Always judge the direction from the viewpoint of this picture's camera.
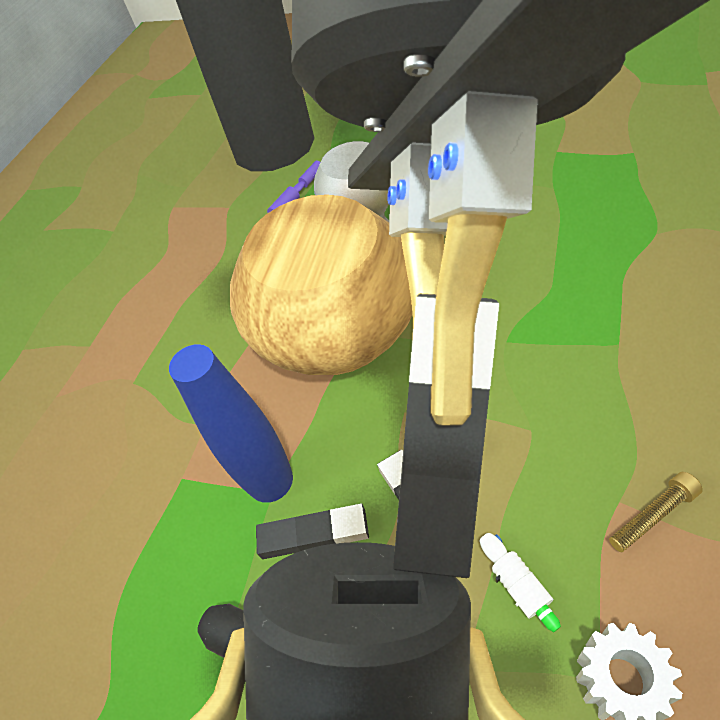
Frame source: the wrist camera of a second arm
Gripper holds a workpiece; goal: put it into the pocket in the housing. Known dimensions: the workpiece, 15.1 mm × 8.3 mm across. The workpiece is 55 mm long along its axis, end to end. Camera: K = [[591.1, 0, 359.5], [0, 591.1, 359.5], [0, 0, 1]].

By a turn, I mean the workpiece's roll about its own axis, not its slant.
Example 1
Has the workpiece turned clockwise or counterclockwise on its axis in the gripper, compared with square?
Clockwise
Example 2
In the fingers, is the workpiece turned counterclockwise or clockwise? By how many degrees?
Clockwise, 15 degrees
